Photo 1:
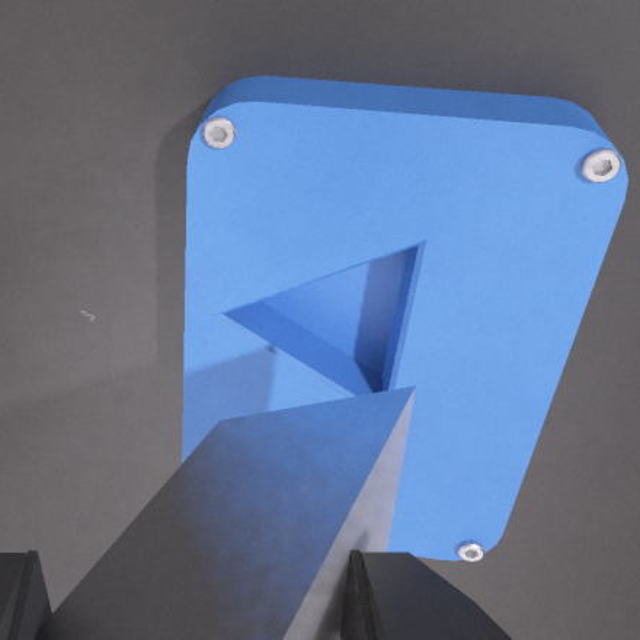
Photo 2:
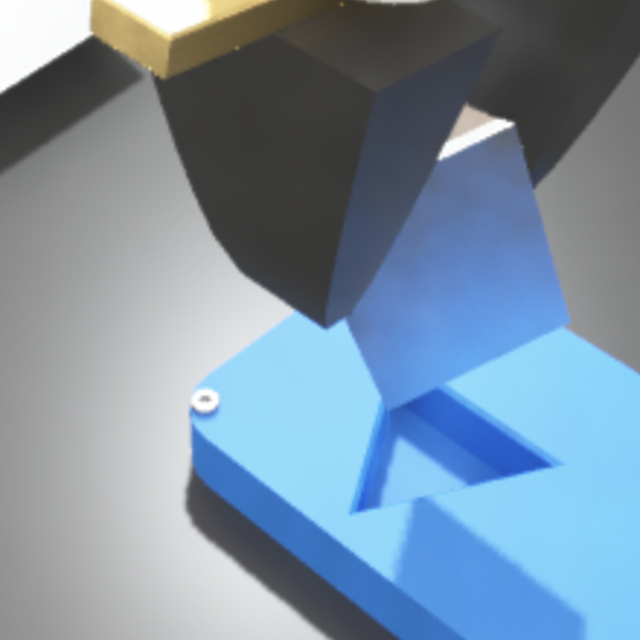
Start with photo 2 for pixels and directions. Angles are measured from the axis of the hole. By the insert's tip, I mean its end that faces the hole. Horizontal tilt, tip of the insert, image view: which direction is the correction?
Left

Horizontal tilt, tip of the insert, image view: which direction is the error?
Right

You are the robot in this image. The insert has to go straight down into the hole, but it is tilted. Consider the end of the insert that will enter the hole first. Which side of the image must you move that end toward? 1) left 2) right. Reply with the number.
1

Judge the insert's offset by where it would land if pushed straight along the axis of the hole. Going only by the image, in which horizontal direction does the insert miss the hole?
Rightward

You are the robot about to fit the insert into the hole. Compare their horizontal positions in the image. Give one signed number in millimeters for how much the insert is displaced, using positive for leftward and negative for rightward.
-2 mm

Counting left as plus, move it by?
2 mm

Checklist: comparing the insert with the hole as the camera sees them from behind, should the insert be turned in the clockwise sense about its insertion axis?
Yes

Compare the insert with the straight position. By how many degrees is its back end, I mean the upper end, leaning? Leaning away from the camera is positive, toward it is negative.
-13°

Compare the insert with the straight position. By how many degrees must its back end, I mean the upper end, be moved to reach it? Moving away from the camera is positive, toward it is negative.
+13°

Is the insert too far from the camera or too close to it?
Too close to the camera, by 1 mm.

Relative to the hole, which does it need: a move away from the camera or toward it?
away
